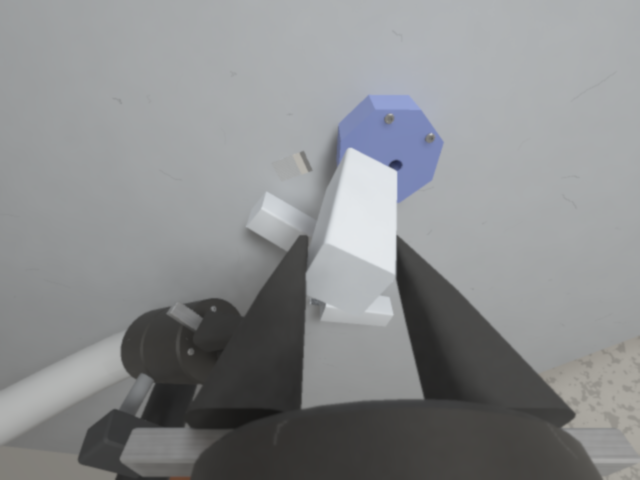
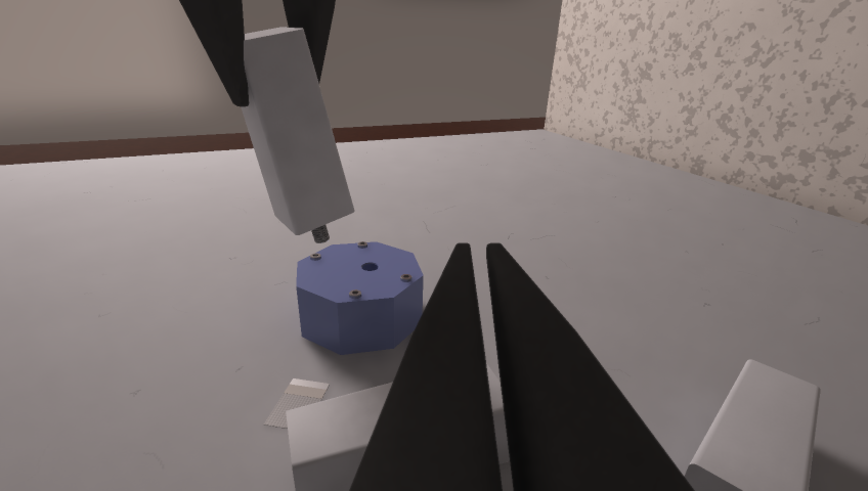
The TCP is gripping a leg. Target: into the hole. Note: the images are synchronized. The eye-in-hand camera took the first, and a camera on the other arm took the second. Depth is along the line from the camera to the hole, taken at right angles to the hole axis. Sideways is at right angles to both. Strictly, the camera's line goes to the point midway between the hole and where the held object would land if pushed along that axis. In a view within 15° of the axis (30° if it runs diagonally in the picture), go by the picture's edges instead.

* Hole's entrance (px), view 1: (395, 166)
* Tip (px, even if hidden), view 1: (361, 171)
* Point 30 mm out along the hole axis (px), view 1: (404, 189)
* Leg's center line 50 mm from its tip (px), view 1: (354, 214)
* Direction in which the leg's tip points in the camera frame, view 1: [0.18, -0.59, 0.78]
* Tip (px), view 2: (322, 239)
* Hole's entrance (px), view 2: (370, 266)
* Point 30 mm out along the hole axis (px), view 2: (368, 217)
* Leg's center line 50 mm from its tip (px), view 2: (294, 145)
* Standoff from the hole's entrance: 25 mm
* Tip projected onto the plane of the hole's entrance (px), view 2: (325, 281)
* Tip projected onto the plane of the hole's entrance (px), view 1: (357, 154)
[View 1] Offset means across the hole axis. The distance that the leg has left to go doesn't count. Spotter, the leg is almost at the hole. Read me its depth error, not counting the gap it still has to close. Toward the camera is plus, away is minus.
+19 mm
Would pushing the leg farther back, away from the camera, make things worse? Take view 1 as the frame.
No
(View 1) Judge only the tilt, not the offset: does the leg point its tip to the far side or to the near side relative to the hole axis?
Far side
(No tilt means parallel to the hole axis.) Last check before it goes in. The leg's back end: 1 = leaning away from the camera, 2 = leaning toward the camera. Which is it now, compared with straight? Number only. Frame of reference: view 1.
2
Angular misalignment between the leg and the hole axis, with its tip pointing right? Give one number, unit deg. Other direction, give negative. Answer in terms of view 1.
7.9
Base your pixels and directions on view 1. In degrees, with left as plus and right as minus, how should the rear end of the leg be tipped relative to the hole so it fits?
-7.9°
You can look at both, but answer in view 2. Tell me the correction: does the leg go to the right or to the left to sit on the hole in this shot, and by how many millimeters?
To the right, 25 millimeters
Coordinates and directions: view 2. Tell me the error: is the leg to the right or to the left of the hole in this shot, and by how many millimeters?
To the left, 25 millimeters
